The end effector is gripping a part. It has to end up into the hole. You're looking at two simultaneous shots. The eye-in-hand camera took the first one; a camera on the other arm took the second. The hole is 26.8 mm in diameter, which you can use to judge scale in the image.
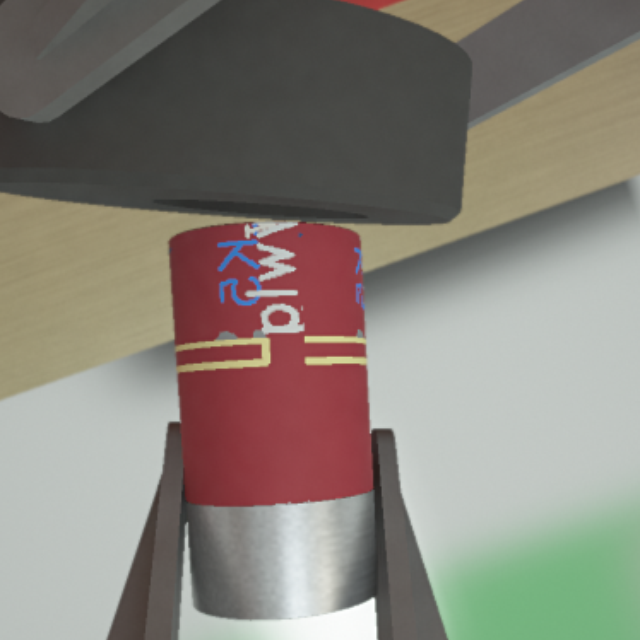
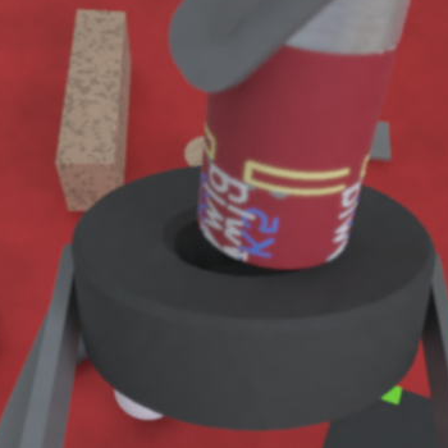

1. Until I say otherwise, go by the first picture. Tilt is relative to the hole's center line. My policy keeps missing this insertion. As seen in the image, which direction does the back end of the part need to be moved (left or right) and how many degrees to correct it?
Left, 5 degrees
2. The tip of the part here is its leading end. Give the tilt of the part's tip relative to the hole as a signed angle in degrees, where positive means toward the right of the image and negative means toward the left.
-5°
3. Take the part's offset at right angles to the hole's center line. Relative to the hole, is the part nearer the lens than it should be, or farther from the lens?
Nearer
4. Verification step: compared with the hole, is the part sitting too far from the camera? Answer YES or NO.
NO
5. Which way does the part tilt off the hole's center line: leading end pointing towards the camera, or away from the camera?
Away
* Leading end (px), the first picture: (265, 239)
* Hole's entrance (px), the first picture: (262, 209)
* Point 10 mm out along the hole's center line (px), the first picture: (260, 281)
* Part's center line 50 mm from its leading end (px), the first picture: (287, 597)
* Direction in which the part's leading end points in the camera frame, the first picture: [-0.05, -1.00, -0.07]
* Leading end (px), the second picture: (273, 222)
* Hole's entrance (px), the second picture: (249, 234)
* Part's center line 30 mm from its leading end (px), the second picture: (303, 52)
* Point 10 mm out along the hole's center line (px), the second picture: (250, 182)
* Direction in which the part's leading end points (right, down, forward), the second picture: [-0.18, 0.77, 0.61]
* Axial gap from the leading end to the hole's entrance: 4 mm
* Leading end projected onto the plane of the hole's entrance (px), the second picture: (272, 243)
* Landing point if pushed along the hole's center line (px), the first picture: (266, 208)
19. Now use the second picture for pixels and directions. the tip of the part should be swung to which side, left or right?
right
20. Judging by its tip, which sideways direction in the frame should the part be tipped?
Right
